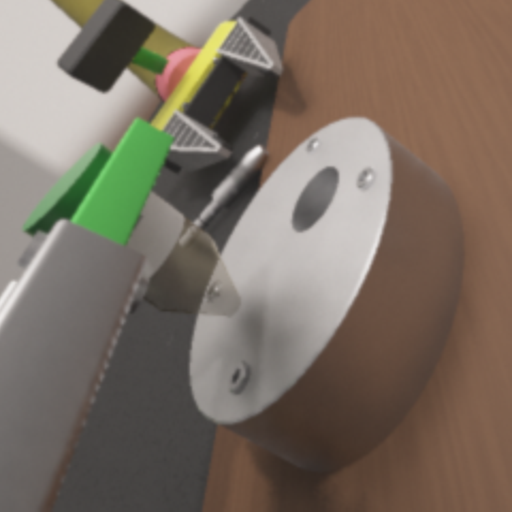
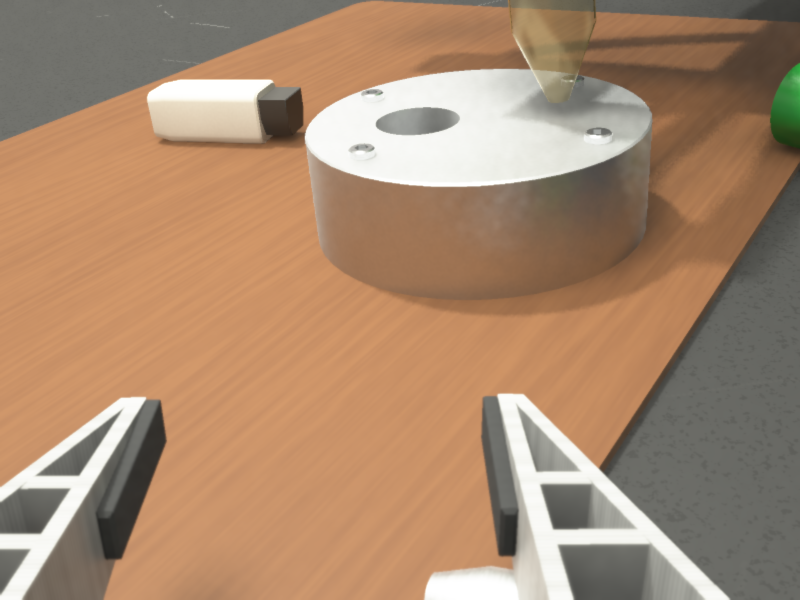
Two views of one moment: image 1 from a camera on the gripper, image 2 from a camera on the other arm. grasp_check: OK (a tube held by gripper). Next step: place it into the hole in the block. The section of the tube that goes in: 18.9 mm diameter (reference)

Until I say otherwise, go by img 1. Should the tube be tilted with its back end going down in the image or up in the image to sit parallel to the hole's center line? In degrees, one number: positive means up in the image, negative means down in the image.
-4
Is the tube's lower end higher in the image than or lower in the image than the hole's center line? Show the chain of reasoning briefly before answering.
Leading end at (234, 306), hole at (315, 197)
Gap along the axis ≈ 2.4 mm
Pushed straight in, it lands at (242, 311)
Its miss has a component of 134.8 px down in the image
Scale that way ≈ 4.13 px/mm
Offset = 134.8 / 4.13 = 32.6 mm
Answer: Lower
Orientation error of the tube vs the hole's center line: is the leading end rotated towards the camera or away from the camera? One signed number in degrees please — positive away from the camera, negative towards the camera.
3
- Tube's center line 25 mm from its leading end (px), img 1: (160, 253)
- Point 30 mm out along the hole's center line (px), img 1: (231, 137)
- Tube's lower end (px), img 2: (558, 99)
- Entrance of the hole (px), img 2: (417, 120)
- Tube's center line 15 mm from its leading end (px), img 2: (553, 34)
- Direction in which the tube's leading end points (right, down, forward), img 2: [0.15, 0.88, 0.44]
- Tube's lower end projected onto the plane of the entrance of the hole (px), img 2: (558, 109)
